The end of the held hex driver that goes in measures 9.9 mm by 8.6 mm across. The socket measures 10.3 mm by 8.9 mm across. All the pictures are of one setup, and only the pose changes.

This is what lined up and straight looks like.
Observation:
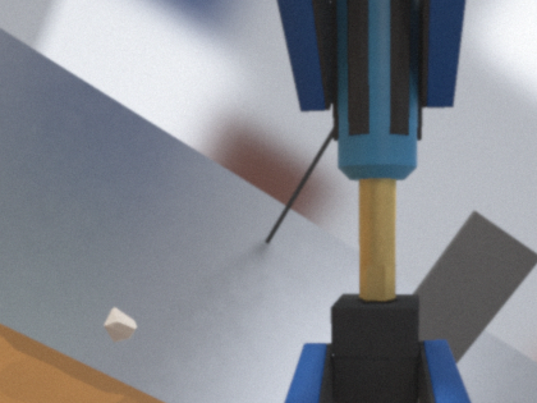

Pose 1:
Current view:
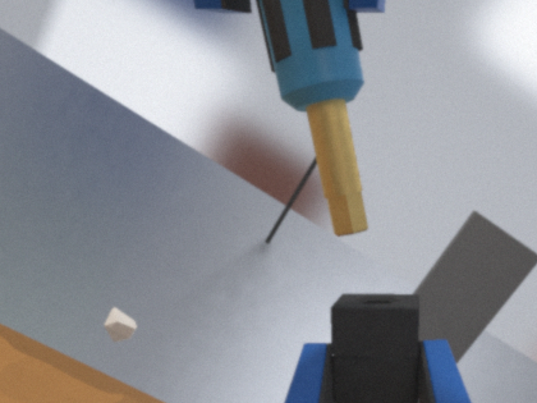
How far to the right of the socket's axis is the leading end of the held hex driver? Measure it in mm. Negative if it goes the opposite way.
-6.9
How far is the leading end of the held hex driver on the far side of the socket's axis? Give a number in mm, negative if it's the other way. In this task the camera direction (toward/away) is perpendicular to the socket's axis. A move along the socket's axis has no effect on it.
-3.5
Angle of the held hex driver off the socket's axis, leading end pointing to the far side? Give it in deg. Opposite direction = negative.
3.2

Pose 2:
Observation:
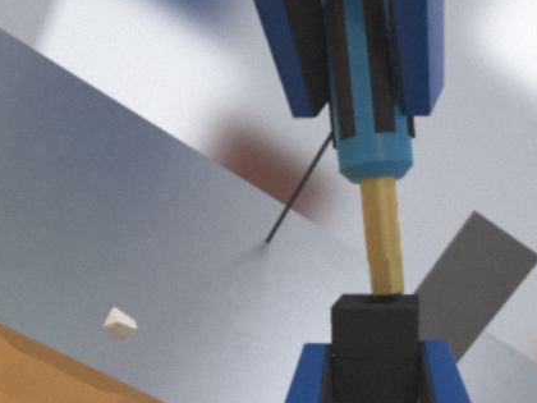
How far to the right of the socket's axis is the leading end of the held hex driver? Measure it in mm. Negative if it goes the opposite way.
3.0
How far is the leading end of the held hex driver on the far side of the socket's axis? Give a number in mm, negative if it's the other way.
3.9
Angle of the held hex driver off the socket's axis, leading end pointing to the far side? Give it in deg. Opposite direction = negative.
-5.3
